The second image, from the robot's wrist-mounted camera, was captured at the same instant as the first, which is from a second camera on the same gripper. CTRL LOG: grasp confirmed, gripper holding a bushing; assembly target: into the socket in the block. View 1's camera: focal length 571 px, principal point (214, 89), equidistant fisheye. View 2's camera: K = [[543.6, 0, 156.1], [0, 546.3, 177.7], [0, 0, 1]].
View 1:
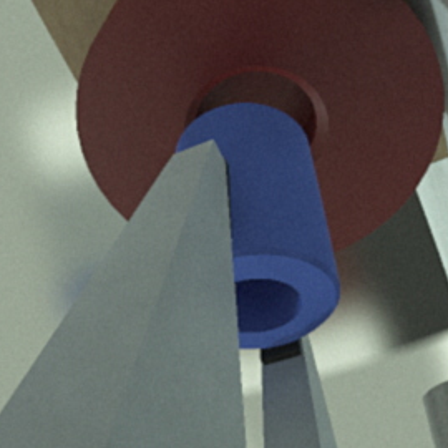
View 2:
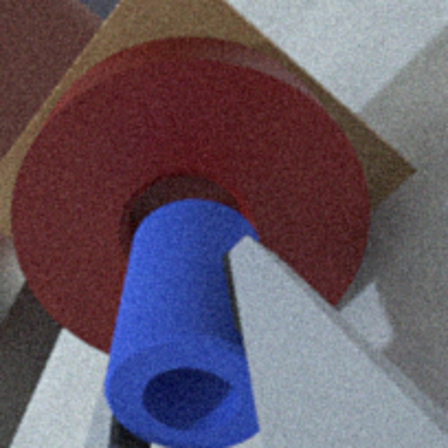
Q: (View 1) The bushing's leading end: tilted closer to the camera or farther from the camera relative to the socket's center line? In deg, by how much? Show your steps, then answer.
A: Leading end at (242, 158)
30 mm back along its center line: (254, 303)
If it were straight, that would be at (246, 289)
The difference has a component of 15.4 px farther from the camera
At about 5.1 px/mm, that's 15.4 / 5.1 = 3.0 mm
Its tail end leans asin(3.0 / 30) = 6° that way, so its leading end points closer to the camera
Answer: closer, 6°
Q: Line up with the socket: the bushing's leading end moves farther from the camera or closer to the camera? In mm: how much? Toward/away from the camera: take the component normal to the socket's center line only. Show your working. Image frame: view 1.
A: View 1: leading end at (242, 158), socket at (256, 131)
View 2: leading end at (196, 253), socket at (186, 233)
Let g be the gap along the axis, d the offset away from view 1's camera, and s the offset to the right in view 1
s ≈ -2.8 mm
In view 1 it looks 4.3 mm out along the axis: 0.52 g + 0.85 d + 0.02 s = 4.3
In view 2 it looks 1.5 mm across the axis (right is positive): -0.88 d + 0.48 s = 1.5
Solving: g = 13.7 mm, d = -3.2 mm
Answer: farther, 3.2 mm
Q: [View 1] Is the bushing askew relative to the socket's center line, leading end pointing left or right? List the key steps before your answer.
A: Leading end at (242, 158)
30 mm back along its center line: (254, 303)
If it were straight, that would be at (246, 289)
The difference has a component of 7.3 px right
At about 7.78 px/mm, that's 7.3 / 7.78 = 0.9 mm
Its tail end leans asin(0.9 / 30) = 2° that way, so its leading end points left
Answer: left
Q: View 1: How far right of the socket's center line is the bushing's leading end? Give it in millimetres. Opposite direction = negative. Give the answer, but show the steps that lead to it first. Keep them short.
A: Leading end at (242, 158), socket at (256, 131)
Gap along the axis ≈ 13.7 mm
Pushed straight in, it lands at (241, 118)
Its miss has a component of 14.5 px left
Scale that way ≈ 5.23 px/mm
Offset = 14.5 / 5.23 = 2.8 mm
Answer: -2.8
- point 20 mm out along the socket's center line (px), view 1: (261, 195)
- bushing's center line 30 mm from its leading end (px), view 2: (189, 396)
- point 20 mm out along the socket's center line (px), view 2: (189, 294)
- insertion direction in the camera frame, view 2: [0.02, -0.43, 0.90]
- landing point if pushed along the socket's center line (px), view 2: (193, 215)
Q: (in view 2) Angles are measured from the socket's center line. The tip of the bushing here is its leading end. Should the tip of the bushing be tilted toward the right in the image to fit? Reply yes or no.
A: no
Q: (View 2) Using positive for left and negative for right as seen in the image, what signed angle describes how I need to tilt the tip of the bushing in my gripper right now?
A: 4°
